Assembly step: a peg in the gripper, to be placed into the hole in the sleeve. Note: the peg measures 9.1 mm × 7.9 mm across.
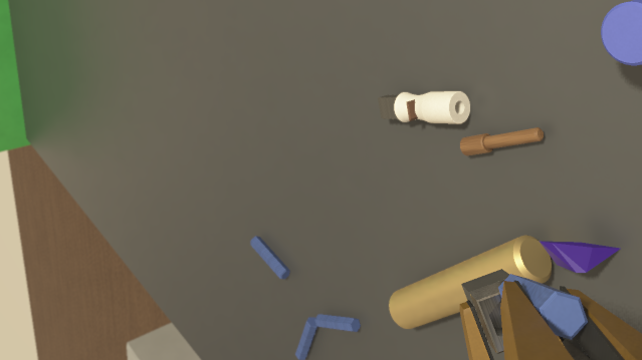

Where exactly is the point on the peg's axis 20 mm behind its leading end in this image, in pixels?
(536, 302)

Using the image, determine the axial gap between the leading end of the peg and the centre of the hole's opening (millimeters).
1 mm

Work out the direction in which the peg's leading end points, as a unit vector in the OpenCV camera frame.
[0.08, 0.18, 0.98]

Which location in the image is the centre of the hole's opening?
(510, 319)

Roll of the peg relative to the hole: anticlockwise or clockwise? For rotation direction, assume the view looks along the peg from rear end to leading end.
Clockwise

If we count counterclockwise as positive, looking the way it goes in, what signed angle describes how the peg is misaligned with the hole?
-5°

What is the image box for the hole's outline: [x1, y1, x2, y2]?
[490, 298, 531, 339]

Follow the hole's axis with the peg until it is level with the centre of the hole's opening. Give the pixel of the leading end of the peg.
(515, 291)

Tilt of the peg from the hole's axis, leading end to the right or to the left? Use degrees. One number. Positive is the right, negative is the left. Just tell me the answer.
1

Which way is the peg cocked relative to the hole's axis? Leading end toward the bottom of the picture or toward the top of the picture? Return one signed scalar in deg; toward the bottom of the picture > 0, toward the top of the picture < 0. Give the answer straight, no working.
5

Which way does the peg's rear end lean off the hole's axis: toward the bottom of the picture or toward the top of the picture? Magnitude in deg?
Up, 5 degrees

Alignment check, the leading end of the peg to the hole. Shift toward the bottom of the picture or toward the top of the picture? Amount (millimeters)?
Down, 7 mm

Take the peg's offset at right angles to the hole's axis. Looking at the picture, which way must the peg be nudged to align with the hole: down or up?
Down
